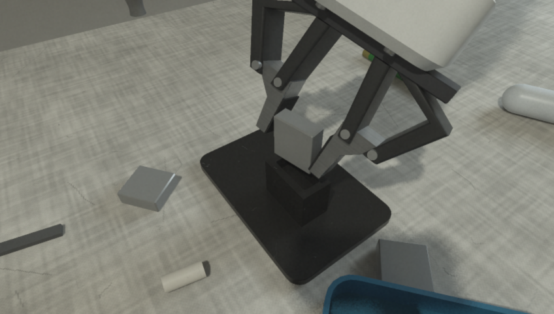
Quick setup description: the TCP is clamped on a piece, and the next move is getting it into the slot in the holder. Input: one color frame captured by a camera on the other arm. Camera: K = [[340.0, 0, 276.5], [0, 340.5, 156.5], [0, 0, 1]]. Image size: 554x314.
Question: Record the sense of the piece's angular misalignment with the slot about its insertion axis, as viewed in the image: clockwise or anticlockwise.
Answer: anticlockwise
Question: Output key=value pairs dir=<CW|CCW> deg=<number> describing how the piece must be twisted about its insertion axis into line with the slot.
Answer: dir=CW deg=12.6
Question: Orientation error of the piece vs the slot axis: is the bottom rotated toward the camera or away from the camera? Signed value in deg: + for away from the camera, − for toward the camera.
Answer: 0.0
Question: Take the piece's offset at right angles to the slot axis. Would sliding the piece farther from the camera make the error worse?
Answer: Yes
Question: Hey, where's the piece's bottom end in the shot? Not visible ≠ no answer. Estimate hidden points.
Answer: (296, 159)
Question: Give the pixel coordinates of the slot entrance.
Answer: (297, 171)
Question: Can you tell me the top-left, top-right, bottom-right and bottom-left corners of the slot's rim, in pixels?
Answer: (275, 161), (290, 154), (320, 181), (304, 190)
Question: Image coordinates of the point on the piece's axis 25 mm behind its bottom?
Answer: (298, 123)
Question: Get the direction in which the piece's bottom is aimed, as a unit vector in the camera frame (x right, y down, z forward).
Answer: [0.01, 0.71, 0.70]
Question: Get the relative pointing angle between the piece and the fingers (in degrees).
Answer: 28.7°
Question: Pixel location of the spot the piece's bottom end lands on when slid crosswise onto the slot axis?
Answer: (297, 164)
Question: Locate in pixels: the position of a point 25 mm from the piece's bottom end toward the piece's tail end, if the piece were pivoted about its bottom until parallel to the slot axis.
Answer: (298, 123)
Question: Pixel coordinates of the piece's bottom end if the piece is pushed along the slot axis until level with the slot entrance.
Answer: (296, 166)
